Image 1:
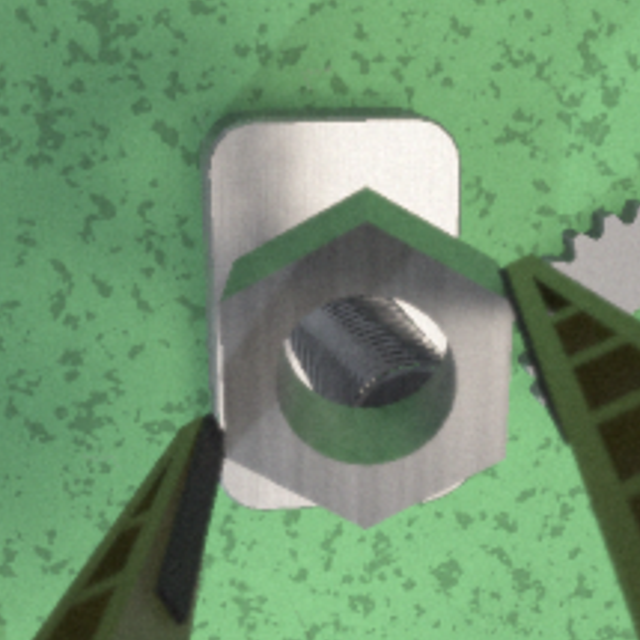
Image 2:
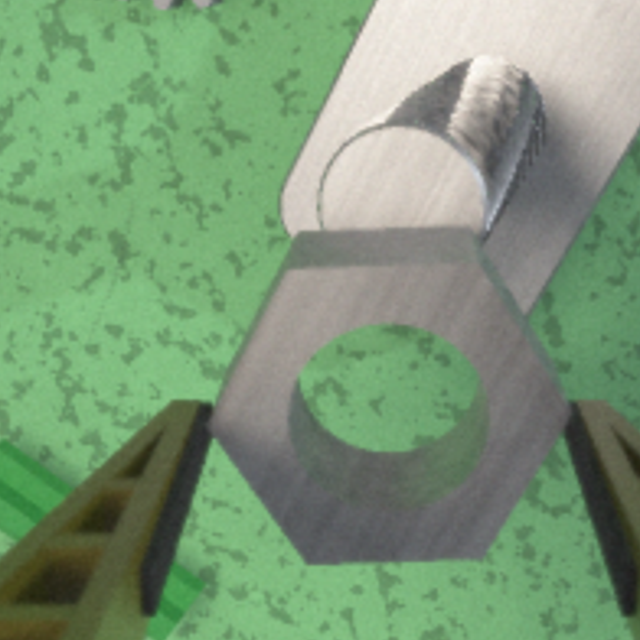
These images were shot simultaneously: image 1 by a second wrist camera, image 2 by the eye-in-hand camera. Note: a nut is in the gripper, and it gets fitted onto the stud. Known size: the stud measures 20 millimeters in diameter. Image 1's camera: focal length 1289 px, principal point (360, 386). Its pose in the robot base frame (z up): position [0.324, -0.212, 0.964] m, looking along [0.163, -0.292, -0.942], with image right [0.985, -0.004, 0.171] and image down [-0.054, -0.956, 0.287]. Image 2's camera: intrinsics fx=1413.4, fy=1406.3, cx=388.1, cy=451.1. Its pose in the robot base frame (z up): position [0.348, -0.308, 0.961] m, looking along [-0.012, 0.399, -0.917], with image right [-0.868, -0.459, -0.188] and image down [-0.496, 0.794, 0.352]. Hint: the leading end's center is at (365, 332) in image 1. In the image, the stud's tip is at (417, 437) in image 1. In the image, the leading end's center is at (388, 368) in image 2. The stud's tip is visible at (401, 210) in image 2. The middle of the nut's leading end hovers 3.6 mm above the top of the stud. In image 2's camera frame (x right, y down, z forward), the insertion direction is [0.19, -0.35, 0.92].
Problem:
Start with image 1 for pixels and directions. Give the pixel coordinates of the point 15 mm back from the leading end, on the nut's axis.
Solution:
(366, 376)
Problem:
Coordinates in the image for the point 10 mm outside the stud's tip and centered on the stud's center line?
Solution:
(434, 464)
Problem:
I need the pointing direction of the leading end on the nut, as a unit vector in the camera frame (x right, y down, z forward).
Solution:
[0.00, -0.37, 0.93]
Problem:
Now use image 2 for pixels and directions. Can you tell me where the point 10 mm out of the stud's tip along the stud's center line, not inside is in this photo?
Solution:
(383, 228)
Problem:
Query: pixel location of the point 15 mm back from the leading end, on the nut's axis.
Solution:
(388, 413)
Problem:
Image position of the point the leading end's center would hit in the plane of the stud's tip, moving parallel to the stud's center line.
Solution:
(394, 358)
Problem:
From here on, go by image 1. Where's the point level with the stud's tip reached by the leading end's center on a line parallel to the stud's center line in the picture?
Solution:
(360, 325)
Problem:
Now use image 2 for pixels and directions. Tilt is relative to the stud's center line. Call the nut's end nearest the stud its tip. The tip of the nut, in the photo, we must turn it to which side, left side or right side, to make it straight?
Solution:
right
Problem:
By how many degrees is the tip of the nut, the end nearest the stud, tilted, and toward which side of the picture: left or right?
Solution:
11° to the left
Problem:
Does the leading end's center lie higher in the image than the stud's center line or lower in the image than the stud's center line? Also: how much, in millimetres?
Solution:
lower, 17.2 mm
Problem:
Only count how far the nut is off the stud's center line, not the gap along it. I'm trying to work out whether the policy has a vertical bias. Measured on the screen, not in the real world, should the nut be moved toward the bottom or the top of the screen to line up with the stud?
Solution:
Top
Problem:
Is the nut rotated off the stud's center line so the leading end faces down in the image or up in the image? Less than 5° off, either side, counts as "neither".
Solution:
neither
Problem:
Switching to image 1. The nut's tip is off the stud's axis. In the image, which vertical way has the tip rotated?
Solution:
Up
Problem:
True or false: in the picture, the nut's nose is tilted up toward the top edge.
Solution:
True
